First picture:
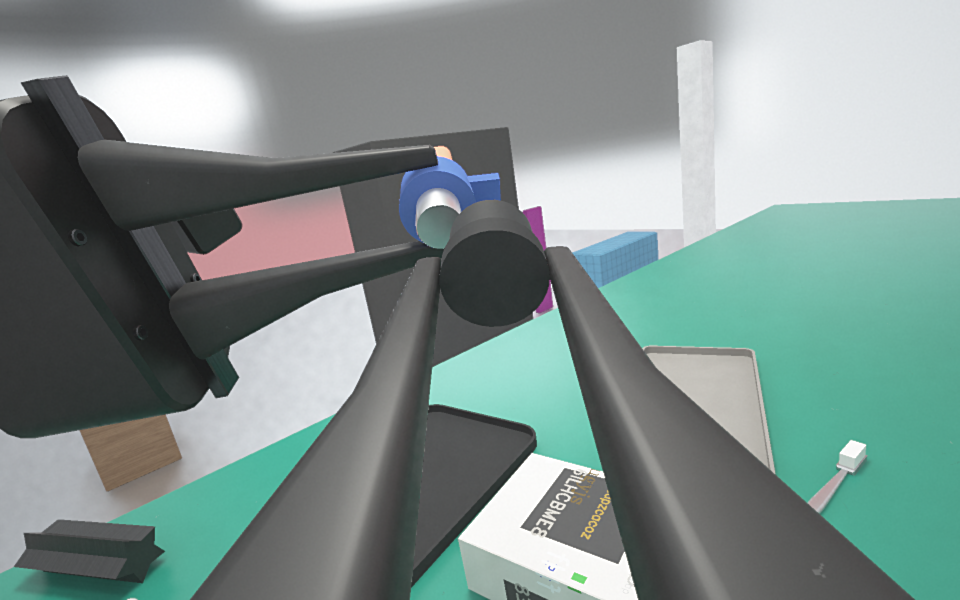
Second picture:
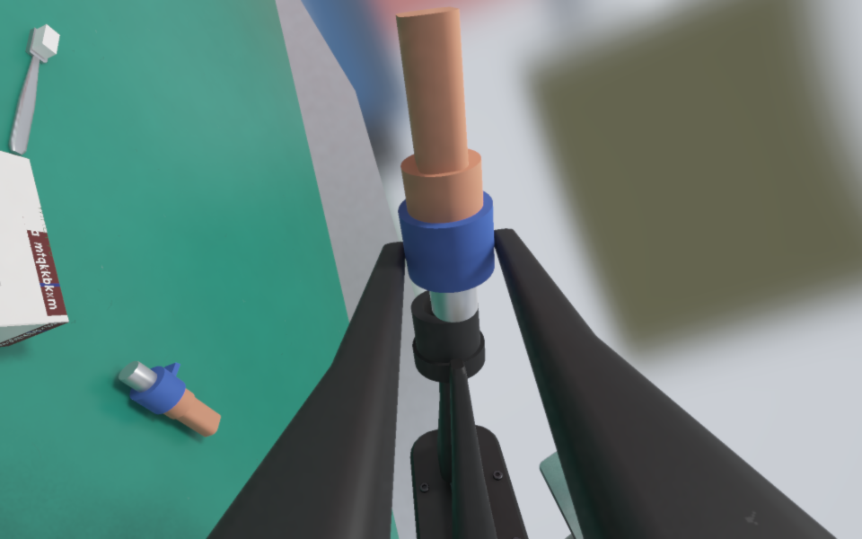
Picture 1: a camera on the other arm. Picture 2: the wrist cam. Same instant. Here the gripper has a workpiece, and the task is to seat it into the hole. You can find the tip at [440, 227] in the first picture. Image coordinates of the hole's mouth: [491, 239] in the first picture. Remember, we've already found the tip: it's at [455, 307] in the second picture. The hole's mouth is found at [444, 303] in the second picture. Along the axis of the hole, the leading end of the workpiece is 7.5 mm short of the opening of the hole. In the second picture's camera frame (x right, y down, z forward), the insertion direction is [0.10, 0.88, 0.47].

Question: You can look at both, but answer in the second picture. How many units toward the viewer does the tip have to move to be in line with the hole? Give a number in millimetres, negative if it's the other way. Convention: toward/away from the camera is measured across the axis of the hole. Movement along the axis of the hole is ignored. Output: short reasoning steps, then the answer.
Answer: The second picture: tip at [455, 307], hole at [444, 303]
The first picture: tip at [440, 227], hole at [491, 239]
Let g be the gap along the axis, d the offset away from the second picture's camera, and s the offset to the right in the second picture
s ≈ 3.4 mm
In the second picture it looks -1.5 mm out along the axis: 0.84 g + 0.54 d - 0.01 s = -1.5
In the first picture it looks -14.6 mm across the axis (right is positive): 1.0 d - 0.1 s = -14.6
Solving: g = 7.4 mm, d = -14.3 mm
Answer: -14.3
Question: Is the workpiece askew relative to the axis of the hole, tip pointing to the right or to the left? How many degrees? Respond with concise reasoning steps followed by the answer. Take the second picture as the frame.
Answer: Tip at [455, 307]
50 mm back along its center line: [439, 147]
If it were straight, that would be at [440, 141]
The difference has a component of 1.9 px to the left
At about 4.06 px/mm, that's 1.9 / 4.06 = 0.5 mm
Its rear end leans asin(0.5 / 50) = 1° that way, so its tip points to the right
Answer: 1° right
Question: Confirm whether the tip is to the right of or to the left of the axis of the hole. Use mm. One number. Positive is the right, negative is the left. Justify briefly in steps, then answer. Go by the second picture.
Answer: Tip at [455, 307], hole at [444, 303]
Gap along the axis ≈ 7.5 mm
Pushed straight in, it lands at [456, 327]
Its miss has a component of 10.2 px to the right
Scale that way ≈ 3.03 px/mm
Offset = 10.2 / 3.03 = 3.4 mm
Answer: 3.4
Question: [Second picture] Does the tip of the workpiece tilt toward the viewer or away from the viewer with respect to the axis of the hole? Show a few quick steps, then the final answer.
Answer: Tip at [455, 307]
50 mm back along its center line: [439, 147]
If it were straight, that would be at [440, 141]
The difference has a component of 4.6 px toward the viewer
At about 0.88 px/mm, that's 4.6 / 0.88 = 5.2 mm
Its rear end leans asin(5.2 / 50) = 6° that way, so its tip points away from the viewer
Answer: away
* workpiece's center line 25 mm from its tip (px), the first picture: [437, 200]
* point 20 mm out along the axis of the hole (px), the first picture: [488, 213]
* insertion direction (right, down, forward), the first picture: [0.02, 0.52, -0.85]
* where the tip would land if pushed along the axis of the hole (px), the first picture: [438, 237]
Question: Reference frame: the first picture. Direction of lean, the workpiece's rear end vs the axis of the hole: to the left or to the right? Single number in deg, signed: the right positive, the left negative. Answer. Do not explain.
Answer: -6
